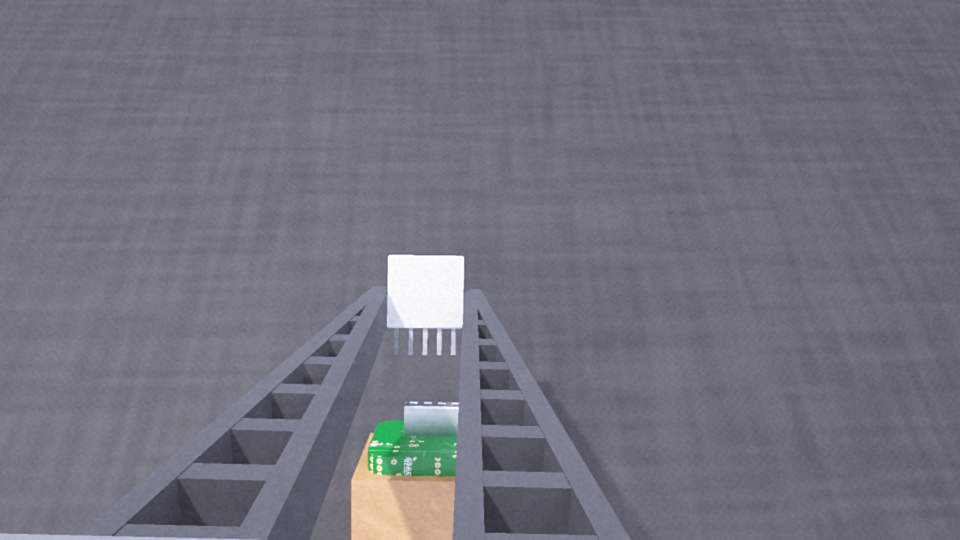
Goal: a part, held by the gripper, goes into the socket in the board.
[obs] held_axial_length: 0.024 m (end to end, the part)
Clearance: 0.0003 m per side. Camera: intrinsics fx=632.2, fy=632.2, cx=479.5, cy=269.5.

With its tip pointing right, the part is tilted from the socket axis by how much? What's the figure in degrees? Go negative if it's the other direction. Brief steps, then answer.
Tip at (424, 354)
20 mm back along its center line: (426, 274)
If it were straight, that would be at (426, 274)
The difference has a component of 0.2 px left
At about 4.07 px/mm, that's 0.2 / 4.07 = 0.0 mm
Its tail end leans asin(0.0 / 20) = 0° that way
Final answer: 0
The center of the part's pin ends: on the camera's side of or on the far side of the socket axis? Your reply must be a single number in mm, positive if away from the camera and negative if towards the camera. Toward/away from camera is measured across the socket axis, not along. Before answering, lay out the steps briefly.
Tip at (424, 354), socket at (441, 404)
Gap along the axis ≈ 12.2 mm
Pushed straight in, it lands at (424, 402)
Its miss has a component of 1.7 px away from the camera
Scale that way ≈ 1.36 px/mm
Offset = 1.7 / 1.36 = 1.2 mm
Final answer: 1.2
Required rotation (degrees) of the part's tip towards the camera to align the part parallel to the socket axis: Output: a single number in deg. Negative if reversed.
-13
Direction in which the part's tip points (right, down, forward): [-0.01, 0.99, -0.10]
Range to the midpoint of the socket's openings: 16.1 cm
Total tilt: 13°
